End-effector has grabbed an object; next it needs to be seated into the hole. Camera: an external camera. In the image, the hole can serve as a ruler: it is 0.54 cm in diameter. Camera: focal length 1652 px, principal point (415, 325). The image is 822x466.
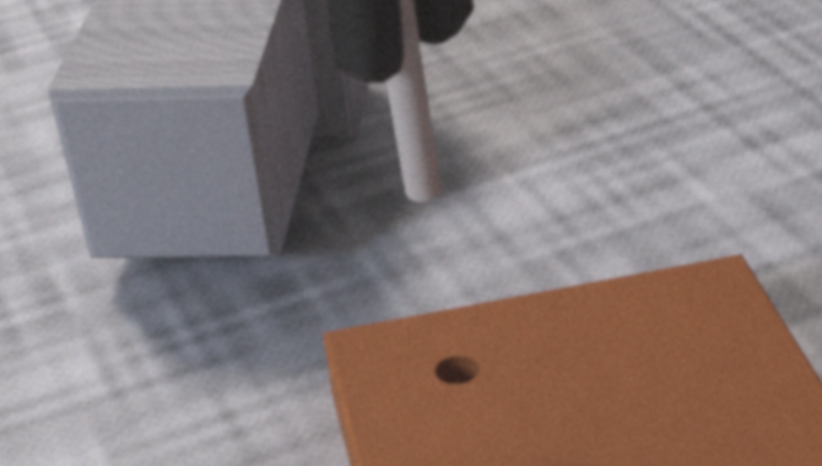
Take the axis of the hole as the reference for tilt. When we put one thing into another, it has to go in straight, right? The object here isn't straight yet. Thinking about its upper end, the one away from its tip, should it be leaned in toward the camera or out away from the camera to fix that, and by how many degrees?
Out away from the camera, 9 degrees.
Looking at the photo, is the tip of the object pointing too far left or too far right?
It's pointing too far right.
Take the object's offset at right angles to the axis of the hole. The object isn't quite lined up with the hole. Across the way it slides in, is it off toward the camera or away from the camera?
toward
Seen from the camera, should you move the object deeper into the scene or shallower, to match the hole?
Deeper
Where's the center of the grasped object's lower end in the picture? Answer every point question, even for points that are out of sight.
(423, 191)
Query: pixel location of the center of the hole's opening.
(456, 370)
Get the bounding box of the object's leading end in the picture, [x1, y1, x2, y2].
[406, 179, 441, 204]
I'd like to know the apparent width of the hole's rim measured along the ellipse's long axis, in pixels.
45 px
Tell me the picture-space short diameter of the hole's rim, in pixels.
28 px
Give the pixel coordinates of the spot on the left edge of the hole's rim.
(434, 372)
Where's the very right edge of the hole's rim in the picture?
(479, 368)
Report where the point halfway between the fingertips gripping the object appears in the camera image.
(406, 52)
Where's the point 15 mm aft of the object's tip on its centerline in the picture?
(406, 87)
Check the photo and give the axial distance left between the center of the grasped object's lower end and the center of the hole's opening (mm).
26.9 mm
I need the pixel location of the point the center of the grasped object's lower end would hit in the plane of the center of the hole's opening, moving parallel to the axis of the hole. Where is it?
(441, 376)
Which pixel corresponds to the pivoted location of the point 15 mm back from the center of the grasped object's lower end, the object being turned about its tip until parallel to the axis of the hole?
(412, 73)
